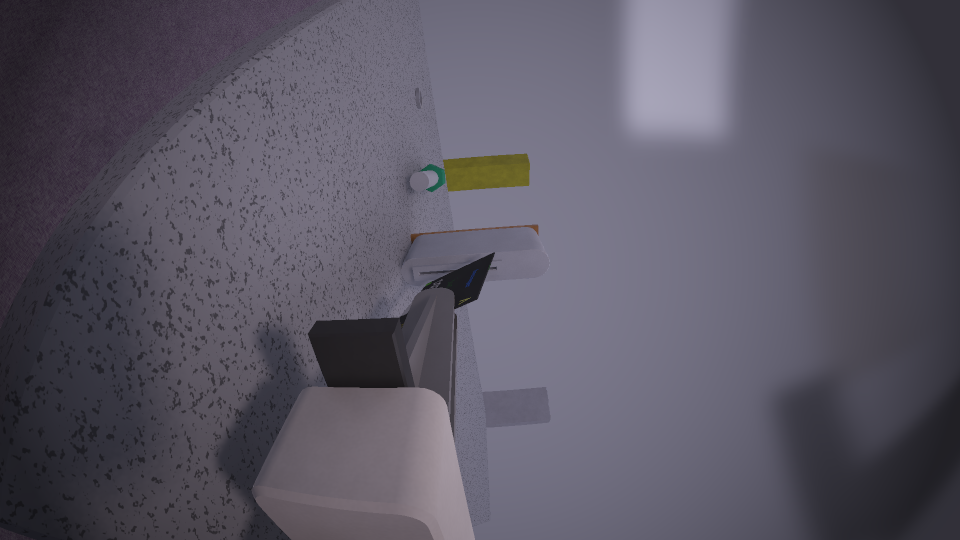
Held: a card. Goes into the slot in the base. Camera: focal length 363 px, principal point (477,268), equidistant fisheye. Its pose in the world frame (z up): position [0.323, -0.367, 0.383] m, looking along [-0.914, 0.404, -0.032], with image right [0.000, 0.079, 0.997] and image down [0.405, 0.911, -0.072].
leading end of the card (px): (460,268)
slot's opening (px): (457,271)
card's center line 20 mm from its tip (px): (454,277)
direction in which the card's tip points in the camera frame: [0.14, -0.28, 0.95]
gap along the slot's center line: 0.0058 m
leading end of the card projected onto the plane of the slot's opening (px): (460,265)

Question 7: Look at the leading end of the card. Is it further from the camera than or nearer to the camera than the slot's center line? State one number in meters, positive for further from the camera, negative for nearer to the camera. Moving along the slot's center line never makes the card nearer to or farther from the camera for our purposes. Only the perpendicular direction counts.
-0.0046

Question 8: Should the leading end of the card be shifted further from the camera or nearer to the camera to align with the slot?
further

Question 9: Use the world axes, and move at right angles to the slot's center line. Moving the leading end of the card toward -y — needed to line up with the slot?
no

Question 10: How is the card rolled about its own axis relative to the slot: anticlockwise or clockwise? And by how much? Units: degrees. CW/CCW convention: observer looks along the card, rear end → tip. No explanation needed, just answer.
23° anticlockwise

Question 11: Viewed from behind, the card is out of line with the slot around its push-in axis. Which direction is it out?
Counterclockwise

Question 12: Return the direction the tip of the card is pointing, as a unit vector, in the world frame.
[-0.98, 0.14, 0.13]

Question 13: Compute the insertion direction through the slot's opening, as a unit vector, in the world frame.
[-1.00, 0.00, 0.00]

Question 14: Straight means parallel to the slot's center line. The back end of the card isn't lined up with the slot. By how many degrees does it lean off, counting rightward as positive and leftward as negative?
-9°

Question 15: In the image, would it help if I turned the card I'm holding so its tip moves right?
No

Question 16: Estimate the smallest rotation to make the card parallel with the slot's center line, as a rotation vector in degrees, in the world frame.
[0, -7, 8]

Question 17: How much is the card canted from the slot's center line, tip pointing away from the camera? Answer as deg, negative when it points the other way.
+6

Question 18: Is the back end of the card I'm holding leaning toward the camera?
Yes.

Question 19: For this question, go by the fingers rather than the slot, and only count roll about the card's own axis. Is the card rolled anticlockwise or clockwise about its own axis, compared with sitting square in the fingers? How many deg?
24° anticlockwise
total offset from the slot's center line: 0.0049 m
